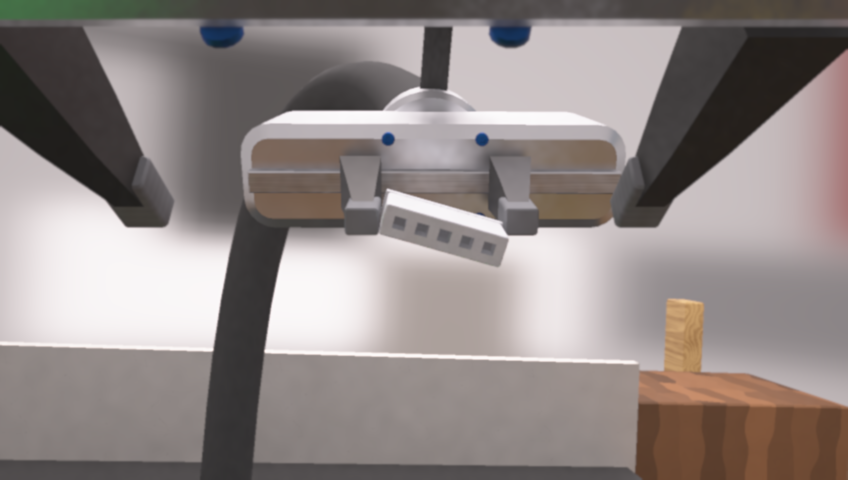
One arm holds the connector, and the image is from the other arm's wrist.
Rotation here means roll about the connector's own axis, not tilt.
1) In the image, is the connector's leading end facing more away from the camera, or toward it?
Toward
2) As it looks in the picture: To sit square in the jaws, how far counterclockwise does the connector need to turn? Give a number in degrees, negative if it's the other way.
16.2
